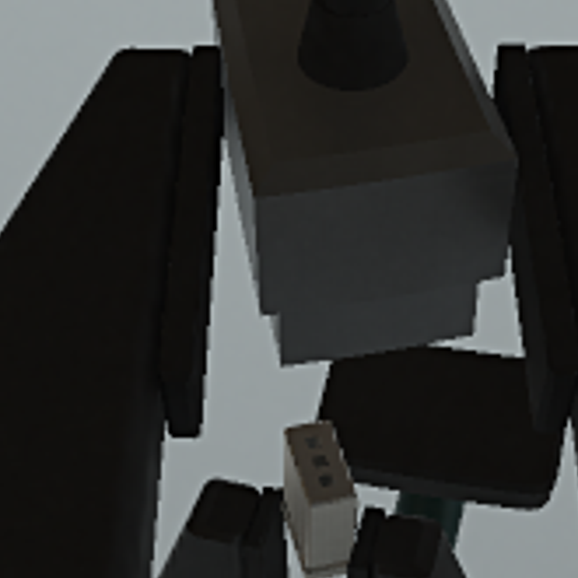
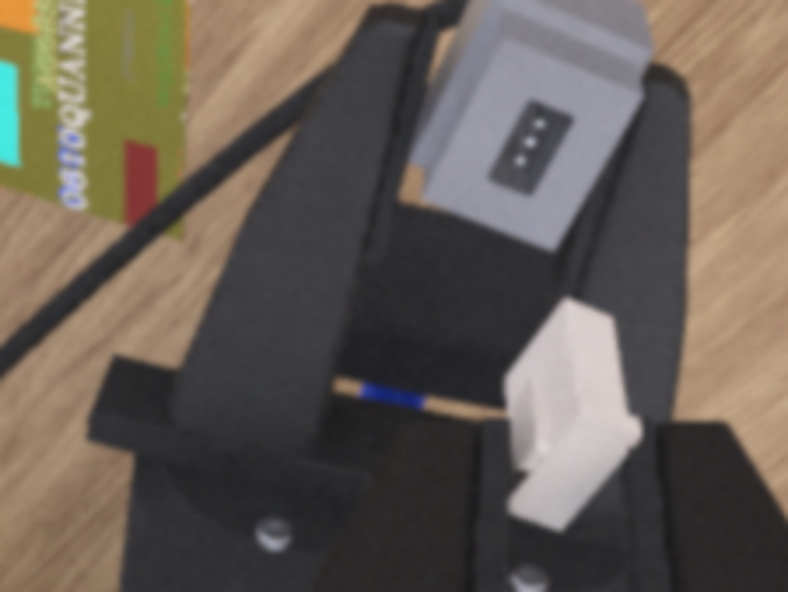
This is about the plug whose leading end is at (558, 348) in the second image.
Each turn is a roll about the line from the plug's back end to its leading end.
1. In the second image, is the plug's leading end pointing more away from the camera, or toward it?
Away

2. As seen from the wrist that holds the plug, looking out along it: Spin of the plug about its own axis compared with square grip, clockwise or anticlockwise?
Clockwise

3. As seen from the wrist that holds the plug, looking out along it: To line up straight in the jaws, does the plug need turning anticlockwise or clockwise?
Anticlockwise
